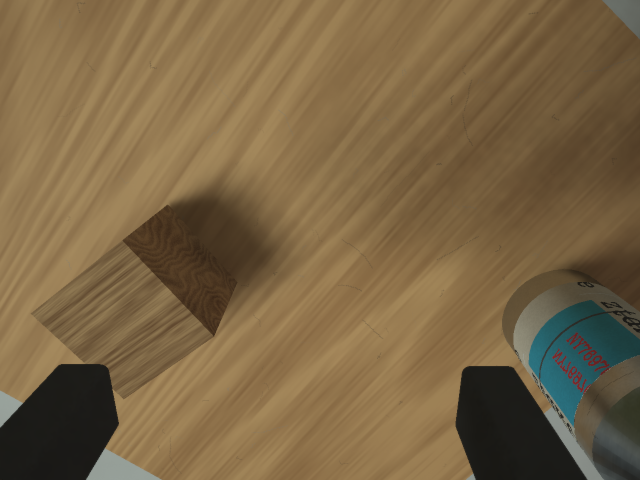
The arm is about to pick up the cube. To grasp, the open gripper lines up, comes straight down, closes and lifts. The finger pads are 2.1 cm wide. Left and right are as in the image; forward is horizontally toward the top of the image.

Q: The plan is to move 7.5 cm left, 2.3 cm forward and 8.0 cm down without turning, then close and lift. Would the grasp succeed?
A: No.

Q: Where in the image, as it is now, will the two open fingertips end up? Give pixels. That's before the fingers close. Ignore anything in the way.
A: (12, 223) and (229, 223)
